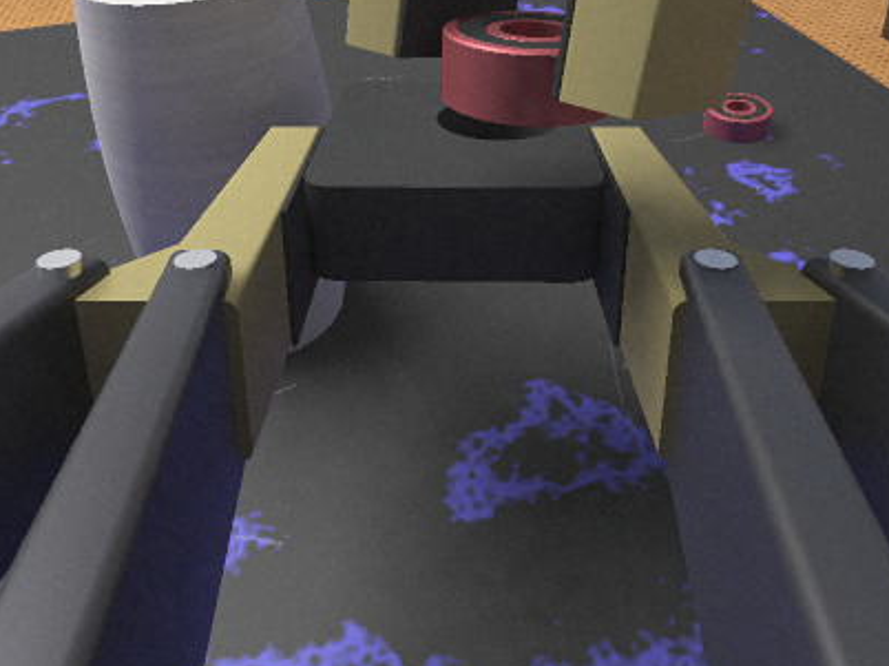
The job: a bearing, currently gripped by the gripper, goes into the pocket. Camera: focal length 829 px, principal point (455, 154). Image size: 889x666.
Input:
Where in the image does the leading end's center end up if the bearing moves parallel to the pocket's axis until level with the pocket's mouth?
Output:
(525, 233)
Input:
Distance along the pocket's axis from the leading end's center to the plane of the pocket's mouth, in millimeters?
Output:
18.5 mm
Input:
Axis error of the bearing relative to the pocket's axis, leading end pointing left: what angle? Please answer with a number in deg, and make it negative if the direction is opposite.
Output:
1
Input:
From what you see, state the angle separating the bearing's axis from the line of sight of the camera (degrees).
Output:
72
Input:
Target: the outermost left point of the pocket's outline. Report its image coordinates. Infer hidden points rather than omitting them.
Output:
(436, 116)
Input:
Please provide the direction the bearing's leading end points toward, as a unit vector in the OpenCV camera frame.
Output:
[-0.02, 0.93, 0.37]
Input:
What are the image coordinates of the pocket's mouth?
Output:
(498, 118)
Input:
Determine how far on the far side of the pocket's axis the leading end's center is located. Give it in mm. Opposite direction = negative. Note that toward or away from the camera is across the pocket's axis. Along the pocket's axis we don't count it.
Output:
-43.3
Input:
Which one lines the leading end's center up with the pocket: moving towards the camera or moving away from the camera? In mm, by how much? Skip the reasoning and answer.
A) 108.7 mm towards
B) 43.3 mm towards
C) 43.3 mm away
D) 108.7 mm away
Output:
C
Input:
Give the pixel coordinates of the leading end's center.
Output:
(529, 96)
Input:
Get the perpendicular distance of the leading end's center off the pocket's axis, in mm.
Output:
43.5
